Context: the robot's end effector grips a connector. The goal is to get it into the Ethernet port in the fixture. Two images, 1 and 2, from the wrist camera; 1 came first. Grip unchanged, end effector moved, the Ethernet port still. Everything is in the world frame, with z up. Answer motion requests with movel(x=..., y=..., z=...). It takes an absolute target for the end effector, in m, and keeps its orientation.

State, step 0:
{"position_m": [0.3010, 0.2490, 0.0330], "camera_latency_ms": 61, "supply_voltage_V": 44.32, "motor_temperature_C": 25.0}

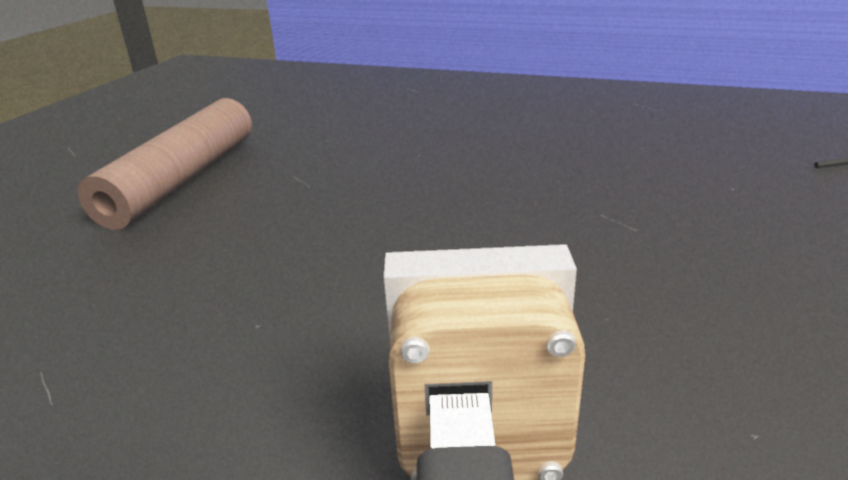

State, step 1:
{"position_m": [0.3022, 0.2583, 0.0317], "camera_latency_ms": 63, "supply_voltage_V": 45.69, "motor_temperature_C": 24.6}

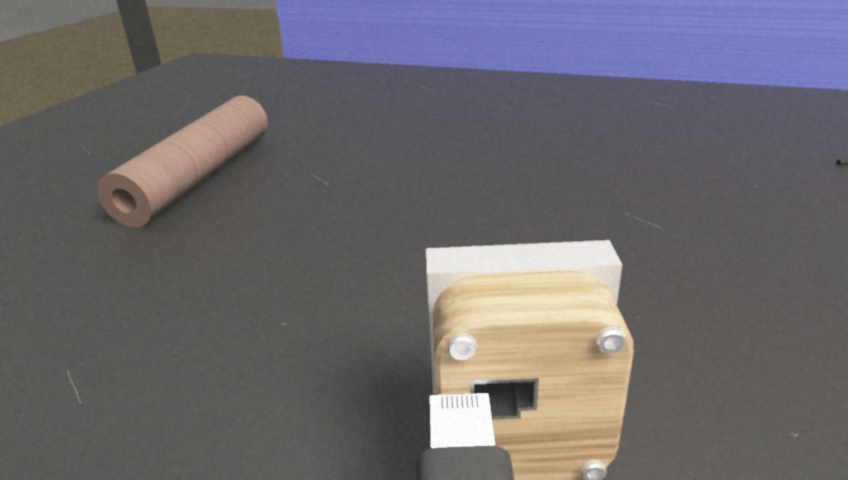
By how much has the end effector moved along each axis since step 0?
[0.0012, 0.0093, -0.0013]
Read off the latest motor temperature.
24.6 C
